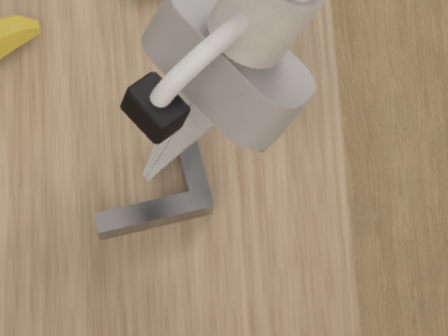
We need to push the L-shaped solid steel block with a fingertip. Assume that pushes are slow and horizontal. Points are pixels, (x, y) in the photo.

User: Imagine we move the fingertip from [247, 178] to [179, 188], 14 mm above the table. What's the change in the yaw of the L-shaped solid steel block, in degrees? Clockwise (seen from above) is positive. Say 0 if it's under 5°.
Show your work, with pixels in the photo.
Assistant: In the photo, it goes mostly left.
The center of mass is at [168, 190].
The push's line passes through the center of mass.
Pushing left, through the center of mass, slides it with almost no turn.
Answer: 0
